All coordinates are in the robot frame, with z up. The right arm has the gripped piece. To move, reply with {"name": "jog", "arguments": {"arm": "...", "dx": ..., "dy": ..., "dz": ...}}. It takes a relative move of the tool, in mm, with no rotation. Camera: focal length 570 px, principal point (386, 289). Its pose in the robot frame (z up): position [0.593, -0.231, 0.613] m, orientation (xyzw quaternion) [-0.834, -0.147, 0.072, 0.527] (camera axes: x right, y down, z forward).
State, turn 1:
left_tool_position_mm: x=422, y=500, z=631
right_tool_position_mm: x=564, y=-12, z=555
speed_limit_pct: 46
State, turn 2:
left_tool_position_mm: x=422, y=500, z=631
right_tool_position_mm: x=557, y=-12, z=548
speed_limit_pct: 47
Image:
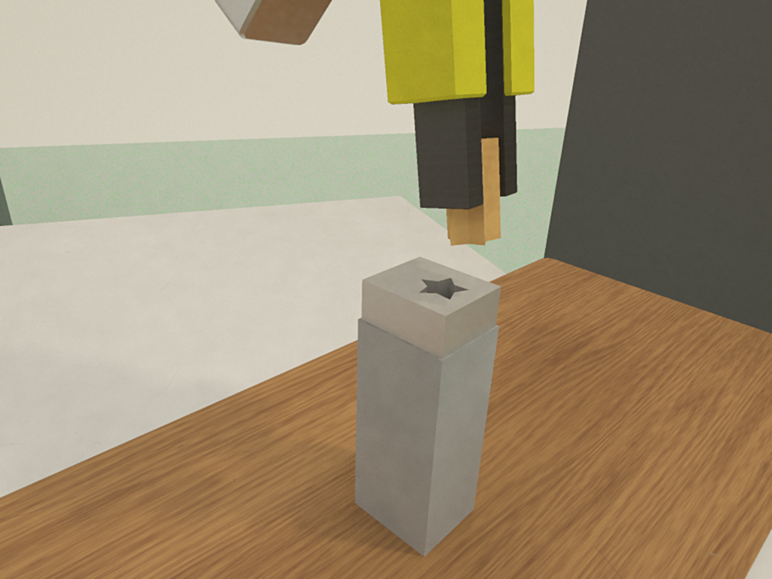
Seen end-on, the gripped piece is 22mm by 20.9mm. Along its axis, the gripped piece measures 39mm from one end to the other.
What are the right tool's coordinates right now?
x=557, y=-12, z=548
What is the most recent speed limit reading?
47%
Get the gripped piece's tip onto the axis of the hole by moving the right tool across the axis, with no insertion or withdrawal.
{"name": "jog", "arguments": {"arm": "right", "dx": -12, "dy": 6, "dz": 0}}
